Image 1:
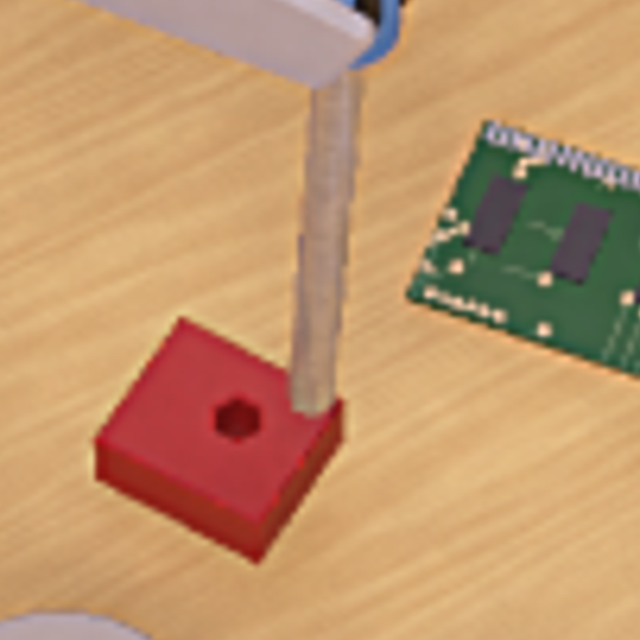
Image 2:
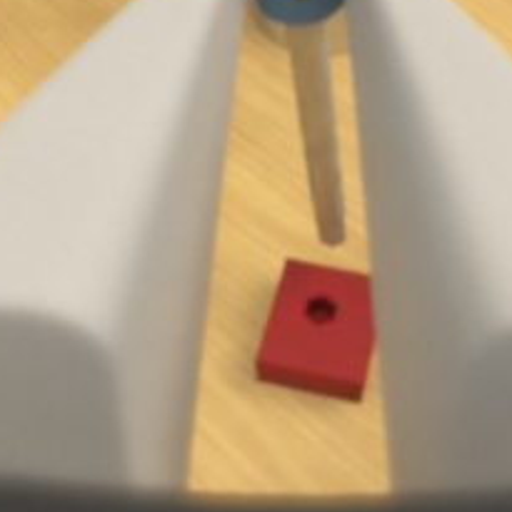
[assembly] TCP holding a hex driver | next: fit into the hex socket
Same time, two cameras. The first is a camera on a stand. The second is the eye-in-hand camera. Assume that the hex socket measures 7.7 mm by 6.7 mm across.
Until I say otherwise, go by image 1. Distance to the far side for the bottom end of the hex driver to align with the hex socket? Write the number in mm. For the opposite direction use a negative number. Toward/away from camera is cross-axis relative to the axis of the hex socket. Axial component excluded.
5.6

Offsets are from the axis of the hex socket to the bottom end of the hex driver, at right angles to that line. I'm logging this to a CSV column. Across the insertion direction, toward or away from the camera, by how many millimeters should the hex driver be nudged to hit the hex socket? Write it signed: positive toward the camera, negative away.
-5.6

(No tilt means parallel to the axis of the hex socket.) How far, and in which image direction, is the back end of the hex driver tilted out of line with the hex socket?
2° to the right

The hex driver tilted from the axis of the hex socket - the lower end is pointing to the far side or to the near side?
Near side

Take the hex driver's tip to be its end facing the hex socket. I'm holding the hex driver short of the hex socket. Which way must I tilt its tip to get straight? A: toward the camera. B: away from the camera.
B

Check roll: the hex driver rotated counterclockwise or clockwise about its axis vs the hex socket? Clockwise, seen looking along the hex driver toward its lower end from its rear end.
Counterclockwise
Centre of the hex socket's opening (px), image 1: (237, 417)
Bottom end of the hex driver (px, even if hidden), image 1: (310, 399)
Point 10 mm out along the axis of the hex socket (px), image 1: (238, 381)
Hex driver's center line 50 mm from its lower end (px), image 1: (330, 172)
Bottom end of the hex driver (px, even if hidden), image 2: (332, 236)
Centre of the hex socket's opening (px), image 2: (320, 309)
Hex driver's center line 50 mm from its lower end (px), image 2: (315, 101)
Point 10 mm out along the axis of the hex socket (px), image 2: (321, 290)
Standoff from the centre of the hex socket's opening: 14.5 mm
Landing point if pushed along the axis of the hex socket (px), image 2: (330, 265)
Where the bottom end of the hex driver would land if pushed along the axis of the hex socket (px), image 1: (308, 451)

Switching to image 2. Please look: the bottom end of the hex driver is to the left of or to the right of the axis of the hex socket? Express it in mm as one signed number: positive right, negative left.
1.5
